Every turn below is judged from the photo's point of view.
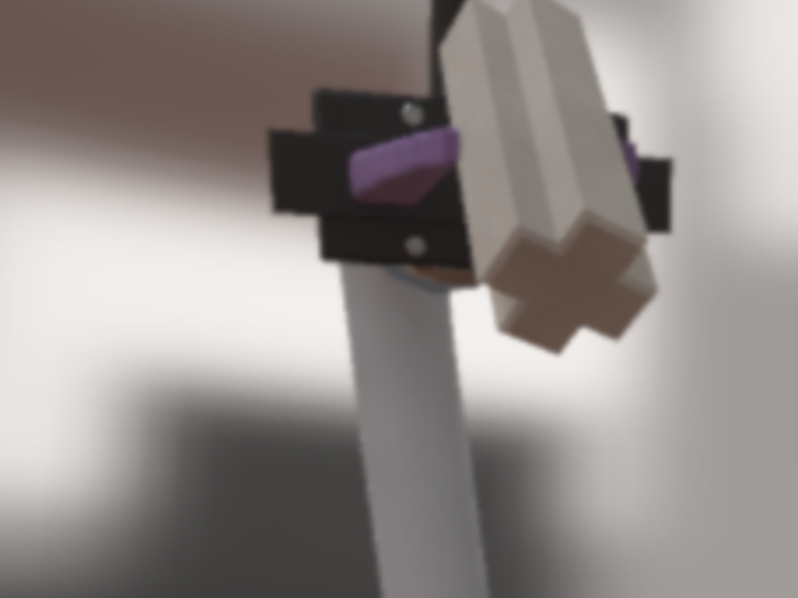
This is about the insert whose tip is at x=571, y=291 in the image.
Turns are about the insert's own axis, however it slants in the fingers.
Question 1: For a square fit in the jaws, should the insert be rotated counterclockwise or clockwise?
Counterclockwise
